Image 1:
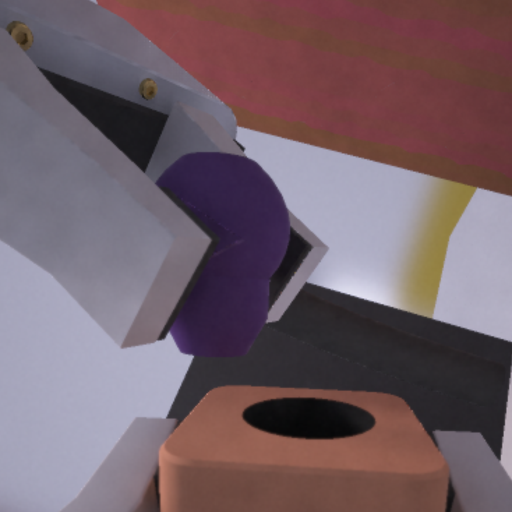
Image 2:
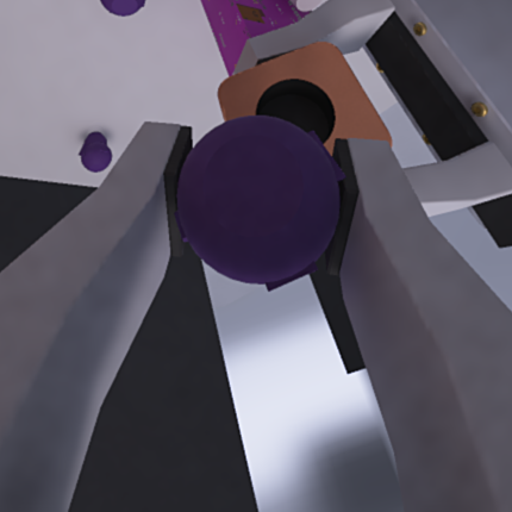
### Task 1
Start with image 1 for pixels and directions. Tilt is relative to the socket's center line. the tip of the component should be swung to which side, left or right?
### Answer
right
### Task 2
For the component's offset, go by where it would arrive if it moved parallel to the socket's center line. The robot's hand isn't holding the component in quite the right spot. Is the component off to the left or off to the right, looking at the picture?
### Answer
It's off to the left.
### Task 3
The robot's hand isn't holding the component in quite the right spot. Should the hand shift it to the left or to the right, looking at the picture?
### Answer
It should shift it to the right.
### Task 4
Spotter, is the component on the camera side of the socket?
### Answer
No
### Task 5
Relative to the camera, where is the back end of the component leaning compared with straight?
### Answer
Away from the camera
